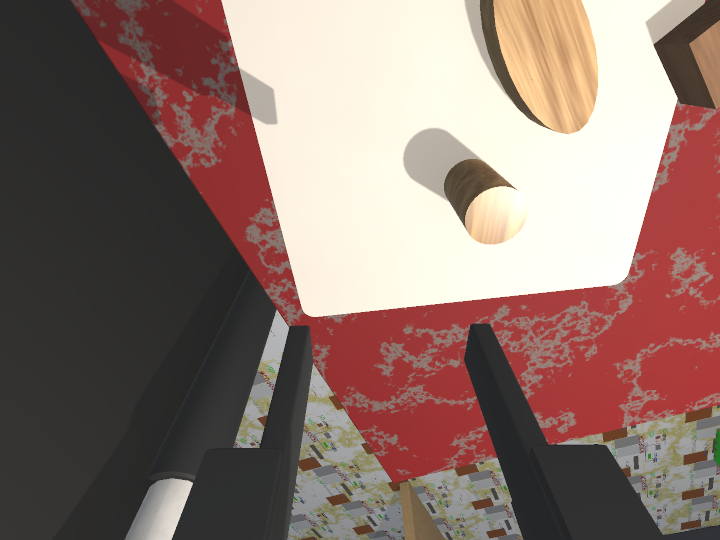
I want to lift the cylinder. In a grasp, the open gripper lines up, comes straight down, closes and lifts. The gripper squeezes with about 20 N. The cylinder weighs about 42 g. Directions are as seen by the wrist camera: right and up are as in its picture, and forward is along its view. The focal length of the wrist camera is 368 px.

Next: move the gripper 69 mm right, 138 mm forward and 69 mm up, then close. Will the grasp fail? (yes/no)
no

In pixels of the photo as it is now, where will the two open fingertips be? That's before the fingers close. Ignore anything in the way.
[429, 211] and [505, 210]

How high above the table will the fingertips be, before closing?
13 mm

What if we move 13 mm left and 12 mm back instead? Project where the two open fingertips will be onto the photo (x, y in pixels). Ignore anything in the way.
[266, 348] and [435, 346]

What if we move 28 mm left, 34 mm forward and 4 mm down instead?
[260, 335] and [382, 334]

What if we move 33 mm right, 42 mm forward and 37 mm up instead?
[391, 246] and [508, 245]

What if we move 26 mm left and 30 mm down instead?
[241, 422] and [394, 420]
